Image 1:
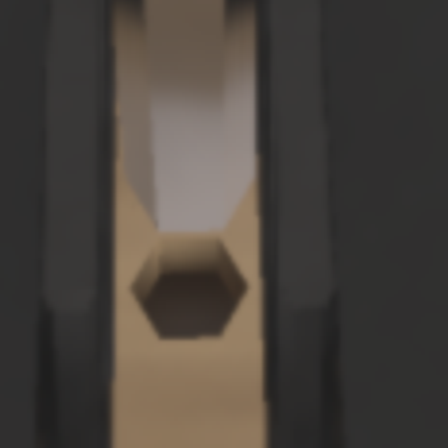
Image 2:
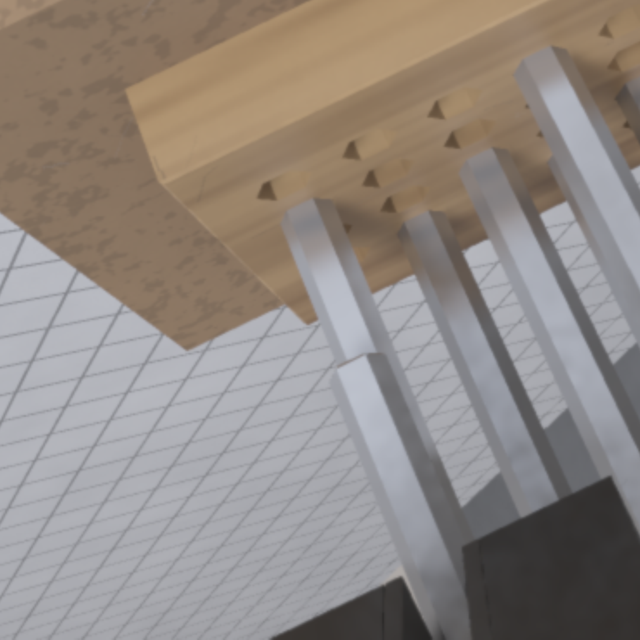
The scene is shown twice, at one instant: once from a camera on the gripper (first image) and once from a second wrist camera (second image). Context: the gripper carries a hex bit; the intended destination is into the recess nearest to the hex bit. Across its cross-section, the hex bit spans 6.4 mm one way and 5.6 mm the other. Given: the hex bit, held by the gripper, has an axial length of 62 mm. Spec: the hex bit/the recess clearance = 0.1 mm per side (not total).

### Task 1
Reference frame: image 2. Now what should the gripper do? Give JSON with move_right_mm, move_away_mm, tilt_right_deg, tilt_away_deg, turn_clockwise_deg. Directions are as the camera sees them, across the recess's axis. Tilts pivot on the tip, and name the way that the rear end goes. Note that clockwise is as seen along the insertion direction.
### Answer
{"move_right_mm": 0.1, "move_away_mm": 0.0, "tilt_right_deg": 0, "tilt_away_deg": 0, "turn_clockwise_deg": 0}
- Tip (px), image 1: (190, 178)
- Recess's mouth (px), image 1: (189, 287)
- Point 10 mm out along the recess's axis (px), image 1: (188, 239)
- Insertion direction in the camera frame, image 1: [-0.02, 0.35, 0.94]
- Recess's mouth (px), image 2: (284, 185)
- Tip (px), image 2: (356, 364)
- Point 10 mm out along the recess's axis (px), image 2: (317, 266)
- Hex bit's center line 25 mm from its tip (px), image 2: (454, 603)
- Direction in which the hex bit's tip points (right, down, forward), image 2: [-0.38, -0.79, 0.48]
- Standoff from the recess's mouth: 21.4 mm
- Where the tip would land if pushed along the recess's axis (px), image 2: (283, 185)
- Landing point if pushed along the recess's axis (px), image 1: (190, 287)
